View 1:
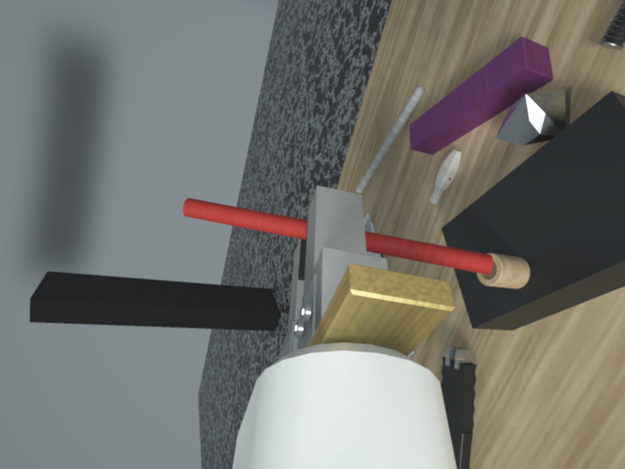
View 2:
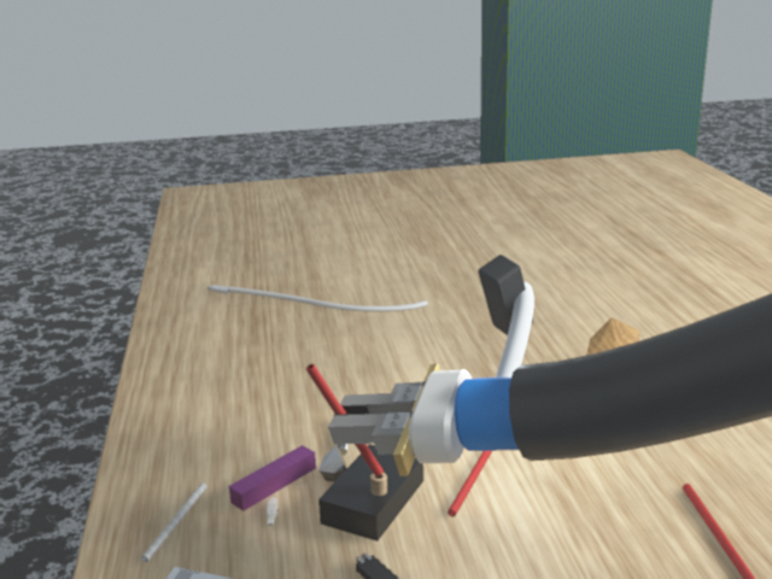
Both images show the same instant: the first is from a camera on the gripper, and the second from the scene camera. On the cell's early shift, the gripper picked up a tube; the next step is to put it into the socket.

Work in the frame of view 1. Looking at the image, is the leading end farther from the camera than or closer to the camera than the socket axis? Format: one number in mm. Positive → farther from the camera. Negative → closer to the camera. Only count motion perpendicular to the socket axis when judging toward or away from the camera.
-1.3
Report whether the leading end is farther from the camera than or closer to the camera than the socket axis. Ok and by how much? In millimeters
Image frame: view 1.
1.3 mm closer
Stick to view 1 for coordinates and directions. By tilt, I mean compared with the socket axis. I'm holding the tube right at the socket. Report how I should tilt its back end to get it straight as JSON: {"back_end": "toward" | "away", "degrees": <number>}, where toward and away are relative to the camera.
{"back_end": "toward", "degrees": 25}
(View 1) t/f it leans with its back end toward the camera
false
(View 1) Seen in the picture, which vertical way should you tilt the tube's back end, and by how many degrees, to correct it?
Down, 4°
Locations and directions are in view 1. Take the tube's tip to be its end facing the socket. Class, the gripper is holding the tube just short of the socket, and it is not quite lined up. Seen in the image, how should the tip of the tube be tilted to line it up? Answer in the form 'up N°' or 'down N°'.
up 4°
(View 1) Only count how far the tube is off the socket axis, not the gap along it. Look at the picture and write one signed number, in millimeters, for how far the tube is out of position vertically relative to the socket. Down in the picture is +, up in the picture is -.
-1.6 mm
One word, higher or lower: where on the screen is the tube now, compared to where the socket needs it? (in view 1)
higher
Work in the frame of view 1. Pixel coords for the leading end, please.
(488, 264)
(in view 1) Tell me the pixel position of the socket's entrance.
(488, 269)
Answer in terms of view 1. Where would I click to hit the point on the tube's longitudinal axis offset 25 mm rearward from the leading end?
(415, 250)
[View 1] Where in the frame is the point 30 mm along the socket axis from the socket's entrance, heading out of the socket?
(417, 260)
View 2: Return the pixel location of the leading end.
(378, 472)
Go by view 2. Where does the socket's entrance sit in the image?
(378, 476)
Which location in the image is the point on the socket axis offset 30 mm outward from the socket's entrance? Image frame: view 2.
(376, 441)
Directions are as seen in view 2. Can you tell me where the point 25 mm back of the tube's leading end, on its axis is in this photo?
(363, 449)
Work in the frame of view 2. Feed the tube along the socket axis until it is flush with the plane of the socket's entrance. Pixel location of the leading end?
(378, 474)
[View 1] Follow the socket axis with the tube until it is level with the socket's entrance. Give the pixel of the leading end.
(491, 265)
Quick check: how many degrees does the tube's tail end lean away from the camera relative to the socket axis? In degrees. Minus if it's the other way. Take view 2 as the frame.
-10
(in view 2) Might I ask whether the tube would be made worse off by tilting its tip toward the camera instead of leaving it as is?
No
